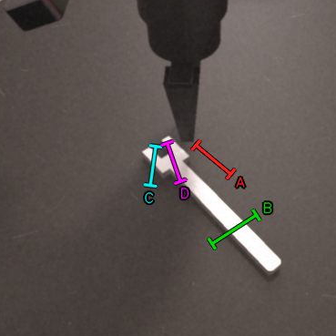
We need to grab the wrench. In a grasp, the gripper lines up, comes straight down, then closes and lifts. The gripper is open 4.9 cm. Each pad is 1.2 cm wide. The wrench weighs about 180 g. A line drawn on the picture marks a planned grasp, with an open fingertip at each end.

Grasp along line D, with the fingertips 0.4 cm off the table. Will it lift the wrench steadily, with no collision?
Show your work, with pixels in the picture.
Open fingertips: (167, 143) and (180, 181)
Way in: a finger hits the wrench at (180, 179).
Answer: No.
